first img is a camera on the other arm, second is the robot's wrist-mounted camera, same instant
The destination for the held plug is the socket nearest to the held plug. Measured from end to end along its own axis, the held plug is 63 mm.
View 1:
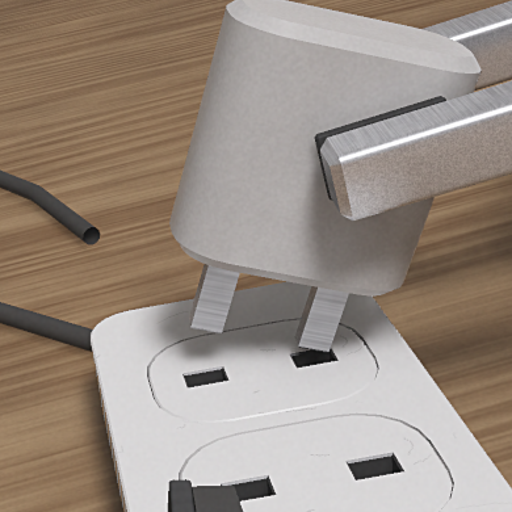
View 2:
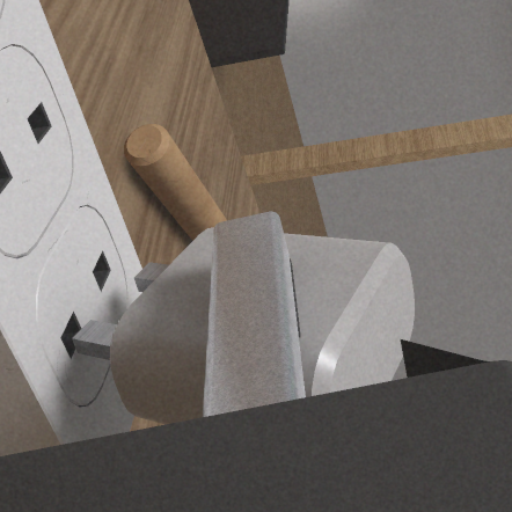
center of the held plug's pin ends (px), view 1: (258, 337)
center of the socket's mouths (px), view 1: (259, 367)
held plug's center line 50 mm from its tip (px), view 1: (334, 94)
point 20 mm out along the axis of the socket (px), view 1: (250, 277)
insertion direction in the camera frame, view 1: [0.17, 0.87, 0.47]
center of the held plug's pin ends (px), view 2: (113, 304)
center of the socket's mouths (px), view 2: (87, 301)
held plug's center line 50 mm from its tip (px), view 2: (314, 338)
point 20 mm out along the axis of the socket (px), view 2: (171, 291)
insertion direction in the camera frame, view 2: [-0.97, 0.14, 0.21]
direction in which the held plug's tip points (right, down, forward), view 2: [-0.86, -0.04, 0.51]
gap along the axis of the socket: 6 mm
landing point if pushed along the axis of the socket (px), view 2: (89, 307)
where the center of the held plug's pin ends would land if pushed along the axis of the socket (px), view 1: (260, 363)

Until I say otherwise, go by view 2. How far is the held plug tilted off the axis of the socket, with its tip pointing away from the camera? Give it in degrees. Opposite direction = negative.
17

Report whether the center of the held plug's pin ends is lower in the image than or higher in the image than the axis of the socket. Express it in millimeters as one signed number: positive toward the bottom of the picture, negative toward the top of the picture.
1

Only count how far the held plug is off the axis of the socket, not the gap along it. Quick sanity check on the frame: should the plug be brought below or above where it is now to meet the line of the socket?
Above

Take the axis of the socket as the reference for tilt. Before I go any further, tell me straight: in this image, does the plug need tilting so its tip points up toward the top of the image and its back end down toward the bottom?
No

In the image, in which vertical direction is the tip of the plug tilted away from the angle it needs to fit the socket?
Up

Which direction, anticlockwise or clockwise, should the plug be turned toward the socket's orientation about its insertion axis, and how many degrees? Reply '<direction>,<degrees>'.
anticlockwise,4

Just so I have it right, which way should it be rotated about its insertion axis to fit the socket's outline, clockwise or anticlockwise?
Anticlockwise

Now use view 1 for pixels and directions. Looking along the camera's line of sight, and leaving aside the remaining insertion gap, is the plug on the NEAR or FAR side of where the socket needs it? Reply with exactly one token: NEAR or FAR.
FAR
